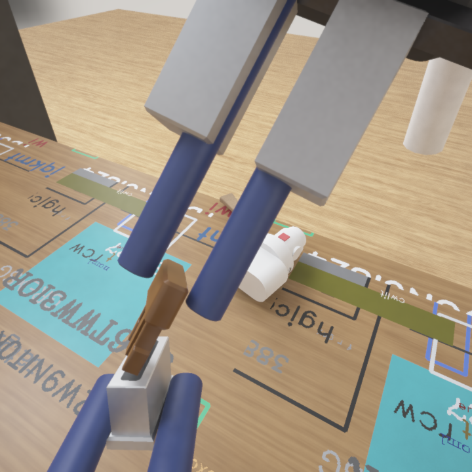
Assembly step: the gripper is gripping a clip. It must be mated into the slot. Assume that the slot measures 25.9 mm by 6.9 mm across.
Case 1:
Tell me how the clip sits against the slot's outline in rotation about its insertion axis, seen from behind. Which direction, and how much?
Counterclockwise, 13 degrees

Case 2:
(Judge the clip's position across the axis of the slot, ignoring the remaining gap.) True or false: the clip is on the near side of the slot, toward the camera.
True

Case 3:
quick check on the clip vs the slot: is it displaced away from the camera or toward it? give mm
toward the camera, 8 mm

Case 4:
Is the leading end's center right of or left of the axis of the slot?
left

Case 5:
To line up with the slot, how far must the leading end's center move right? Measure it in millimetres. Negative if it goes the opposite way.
3

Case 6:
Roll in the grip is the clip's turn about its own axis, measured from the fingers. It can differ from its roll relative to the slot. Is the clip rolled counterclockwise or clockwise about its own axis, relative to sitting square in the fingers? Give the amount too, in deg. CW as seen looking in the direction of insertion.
counterclockwise, 27°

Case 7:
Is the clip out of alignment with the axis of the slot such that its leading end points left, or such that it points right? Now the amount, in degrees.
left, 30°

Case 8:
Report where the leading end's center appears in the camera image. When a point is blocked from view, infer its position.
(132, 355)

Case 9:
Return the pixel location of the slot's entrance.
(141, 358)

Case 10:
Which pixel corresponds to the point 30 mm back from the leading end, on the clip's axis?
(172, 278)

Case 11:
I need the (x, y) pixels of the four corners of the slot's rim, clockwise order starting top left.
(142, 339), (159, 340), (139, 380), (119, 380)

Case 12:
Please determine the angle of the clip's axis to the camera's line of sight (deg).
62°

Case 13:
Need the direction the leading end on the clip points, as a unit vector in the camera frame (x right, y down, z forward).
[-0.47, 0.88, 0.07]

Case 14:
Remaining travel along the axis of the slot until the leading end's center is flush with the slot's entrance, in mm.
6 mm

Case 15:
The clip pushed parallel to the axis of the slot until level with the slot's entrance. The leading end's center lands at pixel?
(134, 371)

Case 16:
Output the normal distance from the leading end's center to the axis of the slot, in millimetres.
8 mm
